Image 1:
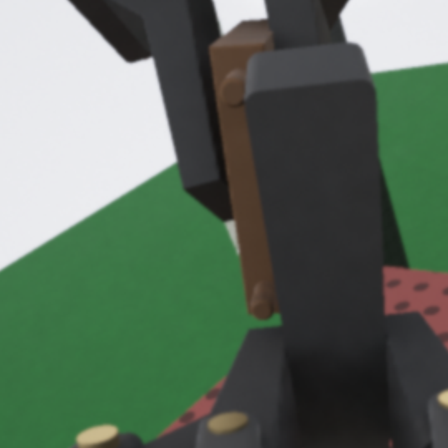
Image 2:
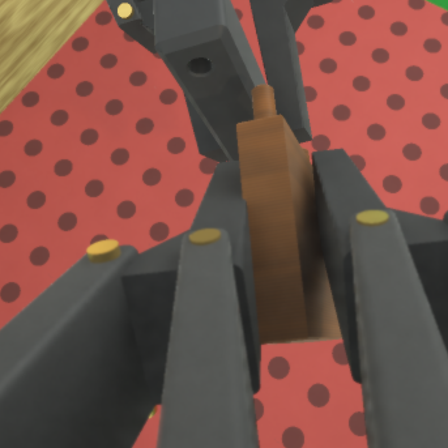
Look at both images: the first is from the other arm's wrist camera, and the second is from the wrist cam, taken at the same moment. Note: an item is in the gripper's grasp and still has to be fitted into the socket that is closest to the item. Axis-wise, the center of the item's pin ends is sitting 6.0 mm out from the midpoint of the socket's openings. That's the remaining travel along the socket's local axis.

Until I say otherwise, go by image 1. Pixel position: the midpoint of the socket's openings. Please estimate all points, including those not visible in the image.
x=327, y=220
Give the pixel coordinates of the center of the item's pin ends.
x=248, y=212
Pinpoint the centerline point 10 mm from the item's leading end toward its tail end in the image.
x=255, y=193
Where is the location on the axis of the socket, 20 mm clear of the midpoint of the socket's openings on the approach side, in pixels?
x=320, y=165
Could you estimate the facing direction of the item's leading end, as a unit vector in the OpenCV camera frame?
[-0.04, 0.53, -0.85]
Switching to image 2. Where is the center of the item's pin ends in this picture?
x=283, y=123
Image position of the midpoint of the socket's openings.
x=228, y=116
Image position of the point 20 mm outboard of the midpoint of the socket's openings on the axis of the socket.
x=236, y=186
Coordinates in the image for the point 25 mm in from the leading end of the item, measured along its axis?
x=295, y=224
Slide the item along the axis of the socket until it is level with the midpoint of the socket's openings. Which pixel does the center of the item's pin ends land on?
x=280, y=103
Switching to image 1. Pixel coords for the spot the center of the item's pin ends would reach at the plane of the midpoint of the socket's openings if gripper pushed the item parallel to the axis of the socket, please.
x=247, y=230
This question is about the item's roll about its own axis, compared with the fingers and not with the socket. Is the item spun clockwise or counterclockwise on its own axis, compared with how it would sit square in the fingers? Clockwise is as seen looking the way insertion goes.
Counterclockwise
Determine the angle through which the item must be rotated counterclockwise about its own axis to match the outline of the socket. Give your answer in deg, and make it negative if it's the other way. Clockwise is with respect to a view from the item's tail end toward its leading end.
-1
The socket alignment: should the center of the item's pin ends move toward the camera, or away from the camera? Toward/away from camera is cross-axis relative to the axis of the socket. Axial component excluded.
Toward
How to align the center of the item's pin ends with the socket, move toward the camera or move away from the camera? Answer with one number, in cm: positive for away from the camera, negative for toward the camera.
-0.2
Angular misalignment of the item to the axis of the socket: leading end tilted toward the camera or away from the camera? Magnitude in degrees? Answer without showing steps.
10° toward
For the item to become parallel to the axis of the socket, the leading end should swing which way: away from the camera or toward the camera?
Away
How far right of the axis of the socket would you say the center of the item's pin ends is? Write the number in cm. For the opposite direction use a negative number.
-1.3
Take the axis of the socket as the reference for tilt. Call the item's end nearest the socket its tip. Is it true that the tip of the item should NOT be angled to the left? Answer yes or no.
yes
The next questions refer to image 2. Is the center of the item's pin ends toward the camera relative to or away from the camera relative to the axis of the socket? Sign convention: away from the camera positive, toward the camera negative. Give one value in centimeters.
-0.2
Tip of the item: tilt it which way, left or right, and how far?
2° to the left
